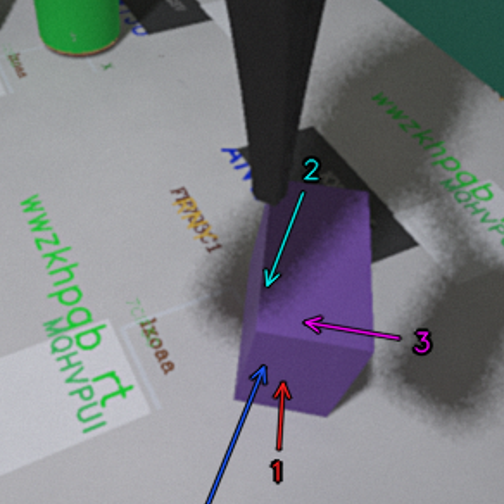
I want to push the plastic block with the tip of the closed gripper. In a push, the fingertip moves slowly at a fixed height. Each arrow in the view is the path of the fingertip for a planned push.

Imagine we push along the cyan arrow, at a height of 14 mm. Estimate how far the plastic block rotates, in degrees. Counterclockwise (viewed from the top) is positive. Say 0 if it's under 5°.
19

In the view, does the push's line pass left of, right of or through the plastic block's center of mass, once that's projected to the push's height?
Left of it

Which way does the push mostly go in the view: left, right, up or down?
down

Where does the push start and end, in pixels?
From (303, 192) to (267, 285)
